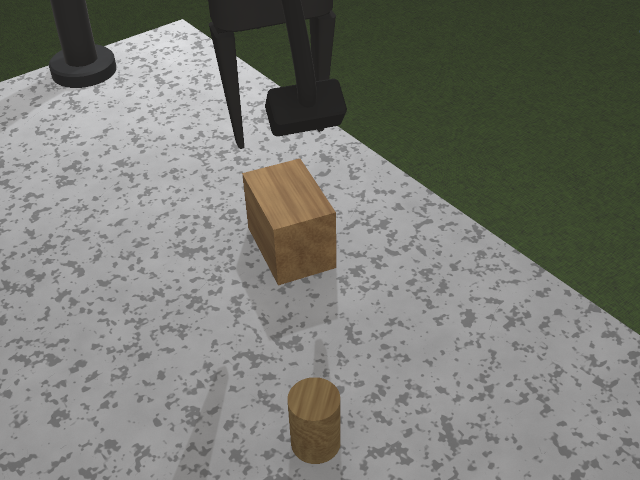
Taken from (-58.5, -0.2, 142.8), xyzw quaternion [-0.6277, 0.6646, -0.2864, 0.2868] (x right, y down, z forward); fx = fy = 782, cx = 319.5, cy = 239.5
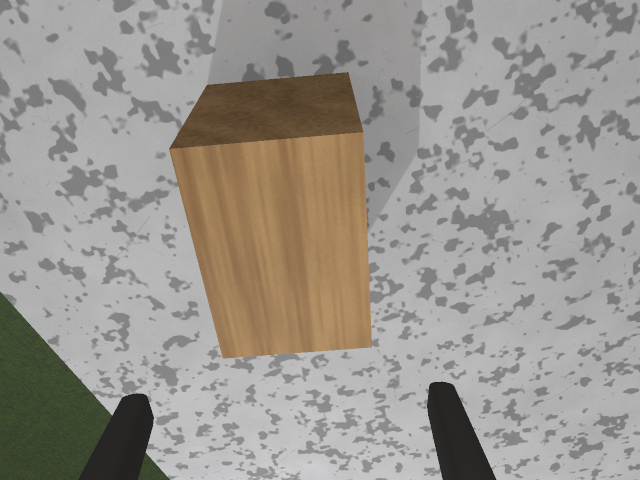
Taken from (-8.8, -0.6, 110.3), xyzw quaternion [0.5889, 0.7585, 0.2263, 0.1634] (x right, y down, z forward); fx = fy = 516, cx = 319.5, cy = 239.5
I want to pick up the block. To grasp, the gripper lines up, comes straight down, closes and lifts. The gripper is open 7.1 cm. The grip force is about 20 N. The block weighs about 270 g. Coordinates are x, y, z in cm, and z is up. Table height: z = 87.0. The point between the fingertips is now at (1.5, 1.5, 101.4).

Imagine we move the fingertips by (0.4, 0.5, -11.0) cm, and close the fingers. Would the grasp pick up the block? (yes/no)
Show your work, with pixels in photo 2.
Open fingertips: (225, 212) and (386, 206)
Their height above the table: 3.4 cm
Way in: a finger hits the block at (208, 256).
Answer: no

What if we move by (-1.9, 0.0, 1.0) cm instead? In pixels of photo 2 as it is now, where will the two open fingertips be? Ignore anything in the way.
(145, 387) and (469, 375)

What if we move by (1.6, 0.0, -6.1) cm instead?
(189, 303) and (380, 295)
